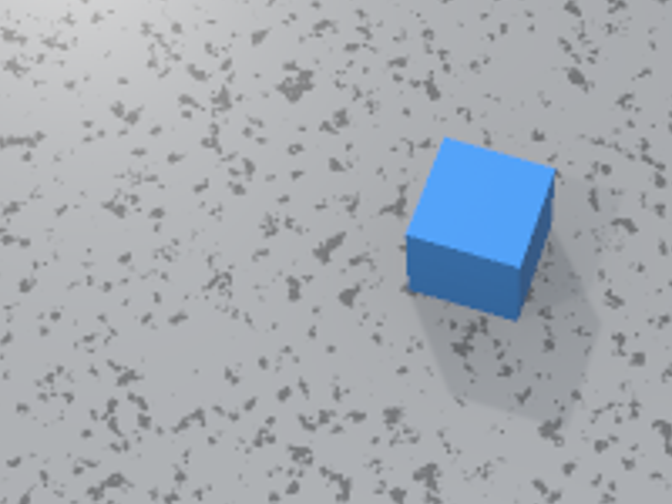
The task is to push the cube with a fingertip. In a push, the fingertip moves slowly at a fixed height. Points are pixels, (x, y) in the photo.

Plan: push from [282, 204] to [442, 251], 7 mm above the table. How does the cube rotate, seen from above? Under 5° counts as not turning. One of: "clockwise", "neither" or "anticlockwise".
anticlockwise
